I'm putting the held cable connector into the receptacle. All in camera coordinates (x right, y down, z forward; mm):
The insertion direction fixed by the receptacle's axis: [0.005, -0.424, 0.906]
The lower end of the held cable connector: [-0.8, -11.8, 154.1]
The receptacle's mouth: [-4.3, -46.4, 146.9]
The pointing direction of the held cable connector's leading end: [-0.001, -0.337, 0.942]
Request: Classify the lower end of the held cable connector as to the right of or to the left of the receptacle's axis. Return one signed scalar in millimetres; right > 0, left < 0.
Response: 3.5
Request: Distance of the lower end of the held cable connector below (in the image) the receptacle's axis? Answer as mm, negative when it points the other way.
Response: 34.4
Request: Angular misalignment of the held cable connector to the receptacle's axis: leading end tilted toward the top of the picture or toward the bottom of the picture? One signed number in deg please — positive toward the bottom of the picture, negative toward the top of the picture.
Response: 5.4
